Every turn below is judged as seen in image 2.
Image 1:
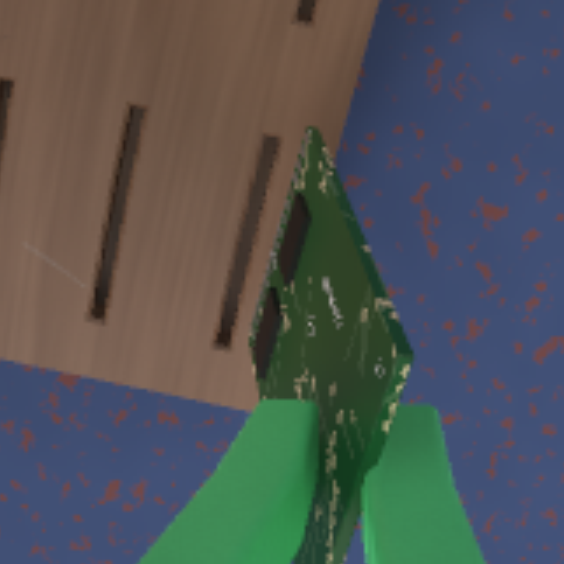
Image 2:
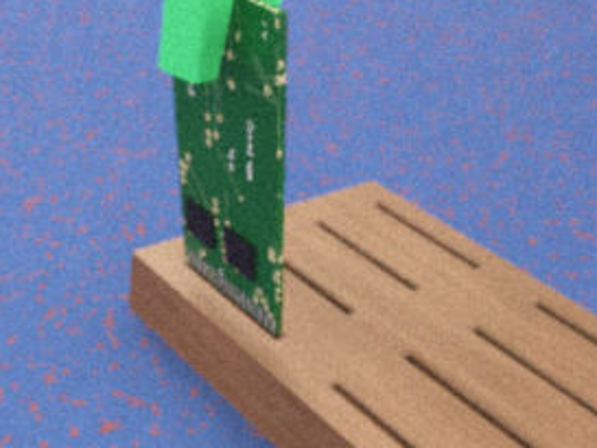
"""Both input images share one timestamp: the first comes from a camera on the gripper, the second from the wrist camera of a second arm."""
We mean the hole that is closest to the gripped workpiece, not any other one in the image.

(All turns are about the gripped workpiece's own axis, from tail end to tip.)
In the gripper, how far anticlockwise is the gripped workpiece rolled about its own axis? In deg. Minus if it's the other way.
-17
